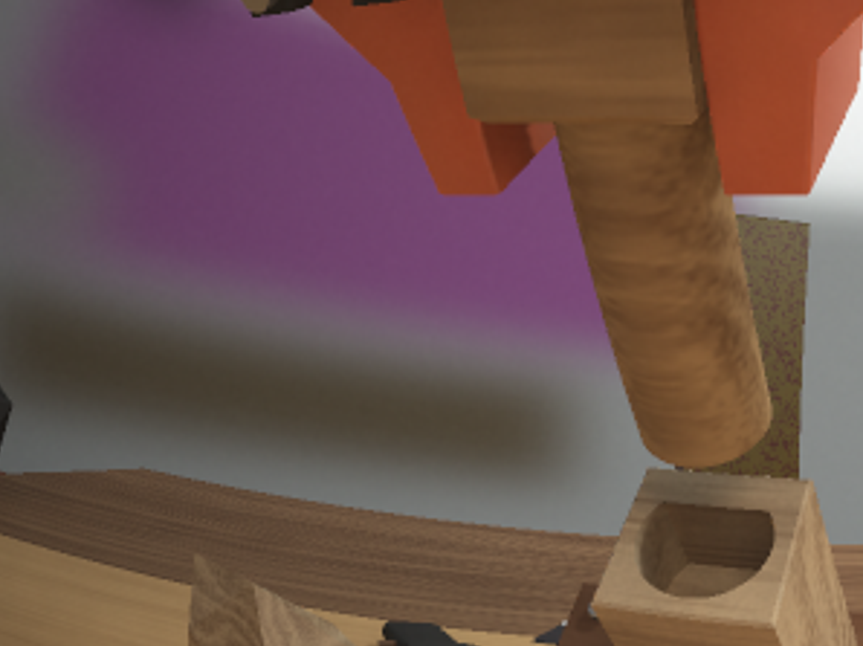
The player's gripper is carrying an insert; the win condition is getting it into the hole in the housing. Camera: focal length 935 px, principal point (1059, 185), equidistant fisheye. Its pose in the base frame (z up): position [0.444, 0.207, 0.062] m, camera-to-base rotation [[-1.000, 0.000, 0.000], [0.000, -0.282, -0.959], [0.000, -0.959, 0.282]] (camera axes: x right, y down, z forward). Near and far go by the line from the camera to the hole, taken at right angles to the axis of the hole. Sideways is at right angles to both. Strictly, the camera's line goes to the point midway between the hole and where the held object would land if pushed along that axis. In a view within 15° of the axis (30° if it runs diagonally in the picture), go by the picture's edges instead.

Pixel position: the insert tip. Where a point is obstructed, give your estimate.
(705, 418)
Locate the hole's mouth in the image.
(703, 539)
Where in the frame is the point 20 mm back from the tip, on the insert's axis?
(668, 270)
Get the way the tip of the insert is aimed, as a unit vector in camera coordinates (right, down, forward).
[-0.03, 0.87, 0.49]
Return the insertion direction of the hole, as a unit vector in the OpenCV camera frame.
[0.00, 0.87, 0.49]
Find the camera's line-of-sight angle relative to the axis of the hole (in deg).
43
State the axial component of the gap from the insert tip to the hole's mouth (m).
0.0115
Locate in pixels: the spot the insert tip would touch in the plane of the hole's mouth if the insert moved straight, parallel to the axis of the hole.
(727, 487)
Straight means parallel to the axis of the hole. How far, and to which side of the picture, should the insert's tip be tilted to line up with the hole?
2° to the right
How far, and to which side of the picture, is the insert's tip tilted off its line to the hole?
2° to the left
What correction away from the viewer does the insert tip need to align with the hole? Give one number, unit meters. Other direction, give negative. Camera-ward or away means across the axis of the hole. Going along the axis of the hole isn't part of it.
-0.0068
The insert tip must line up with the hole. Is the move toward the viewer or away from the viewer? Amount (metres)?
0.0068 m toward
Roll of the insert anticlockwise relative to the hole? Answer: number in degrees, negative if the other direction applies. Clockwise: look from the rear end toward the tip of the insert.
0
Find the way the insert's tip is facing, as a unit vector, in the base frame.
[0.03, -0.72, -0.70]
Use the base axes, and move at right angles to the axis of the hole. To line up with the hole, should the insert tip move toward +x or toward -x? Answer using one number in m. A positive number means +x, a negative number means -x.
0.0008
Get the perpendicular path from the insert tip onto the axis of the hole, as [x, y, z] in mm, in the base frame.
[0.8, 5.8, -6.0]
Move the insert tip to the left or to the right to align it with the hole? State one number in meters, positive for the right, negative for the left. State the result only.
-0.0049
